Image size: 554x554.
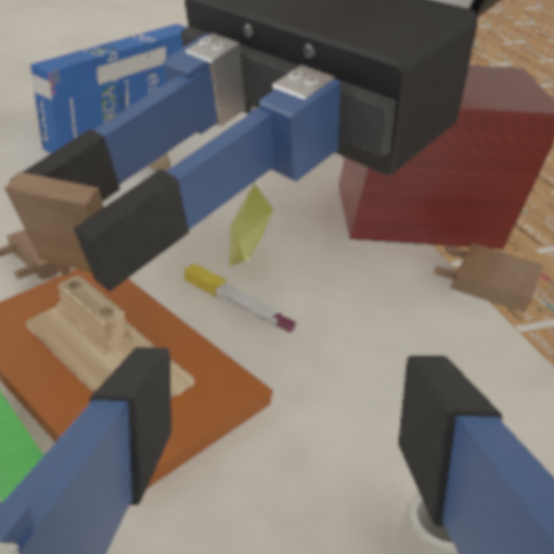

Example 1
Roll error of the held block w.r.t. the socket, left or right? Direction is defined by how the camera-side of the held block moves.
right
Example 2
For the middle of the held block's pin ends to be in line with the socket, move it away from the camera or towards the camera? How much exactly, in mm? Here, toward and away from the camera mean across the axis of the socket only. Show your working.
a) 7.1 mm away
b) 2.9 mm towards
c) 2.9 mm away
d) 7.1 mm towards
Leading end at (88, 279), socket at (90, 297)
Gap along the axis ≈ 7.4 mm
Pushed straight in, it lands at (90, 293)
Its miss has a component of 4.2 px away from the camera
Scale that way ≈ 1.43 px/mm
Offset = 4.2 / 1.43 = 2.9 mm
=> b
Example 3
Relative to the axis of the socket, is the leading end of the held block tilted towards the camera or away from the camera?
away
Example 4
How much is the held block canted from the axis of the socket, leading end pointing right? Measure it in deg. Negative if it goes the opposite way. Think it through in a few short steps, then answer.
Leading end at (88, 279)
30 mm back along its center line: (66, 226)
If it were straight, that would be at (82, 216)
The difference has a component of 16.7 px left
At about 2.64 px/mm, that's 16.7 / 2.64 = 6.3 mm
Its top leans asin(6.3 / 30) = 12° that way, so its leading end points right
=> +12
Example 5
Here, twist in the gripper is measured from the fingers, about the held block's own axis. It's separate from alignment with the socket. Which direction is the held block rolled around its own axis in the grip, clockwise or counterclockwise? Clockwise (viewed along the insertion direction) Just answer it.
counterclockwise
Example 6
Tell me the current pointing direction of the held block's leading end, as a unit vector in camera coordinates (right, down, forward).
[0.15, 0.54, 0.83]
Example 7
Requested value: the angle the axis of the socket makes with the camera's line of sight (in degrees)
53
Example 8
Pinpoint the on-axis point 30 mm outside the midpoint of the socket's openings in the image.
(84, 236)
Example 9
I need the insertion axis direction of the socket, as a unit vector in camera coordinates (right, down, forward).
[-0.03, 0.70, 0.71]
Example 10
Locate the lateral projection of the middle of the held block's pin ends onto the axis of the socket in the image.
(89, 283)
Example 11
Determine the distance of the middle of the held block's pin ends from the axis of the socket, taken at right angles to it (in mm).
2.9
